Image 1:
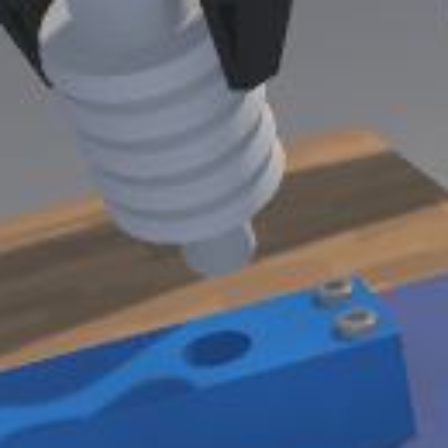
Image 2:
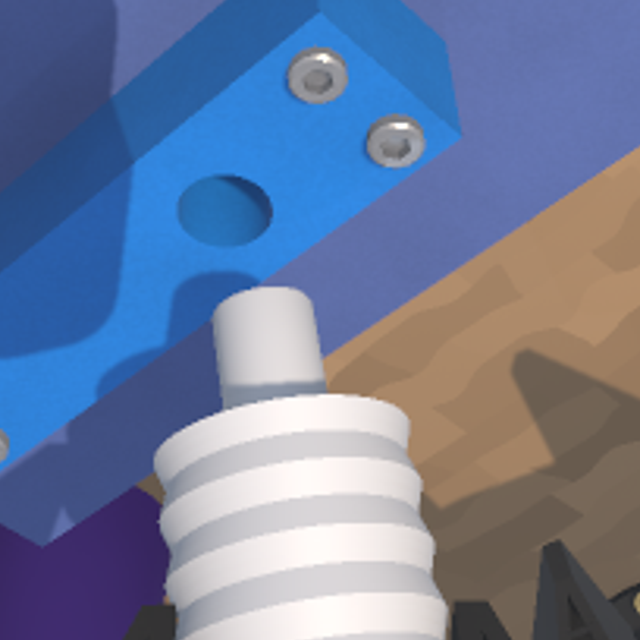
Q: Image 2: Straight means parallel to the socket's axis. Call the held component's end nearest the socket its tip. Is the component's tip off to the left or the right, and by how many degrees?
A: The left, 9°
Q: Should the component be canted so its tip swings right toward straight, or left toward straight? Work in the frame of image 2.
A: Right
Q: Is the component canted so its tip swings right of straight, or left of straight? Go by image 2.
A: Left
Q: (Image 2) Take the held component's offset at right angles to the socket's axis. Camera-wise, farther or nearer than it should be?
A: Nearer
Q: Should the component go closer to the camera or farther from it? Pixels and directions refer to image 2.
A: Farther
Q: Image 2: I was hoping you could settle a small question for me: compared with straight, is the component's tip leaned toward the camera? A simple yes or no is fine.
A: Yes
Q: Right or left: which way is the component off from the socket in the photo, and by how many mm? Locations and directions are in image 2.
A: Right, 5 mm
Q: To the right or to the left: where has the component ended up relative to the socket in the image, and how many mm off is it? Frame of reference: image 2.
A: To the right, 5 mm
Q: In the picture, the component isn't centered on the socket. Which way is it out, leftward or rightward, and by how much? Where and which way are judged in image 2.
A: Rightward, 5 mm
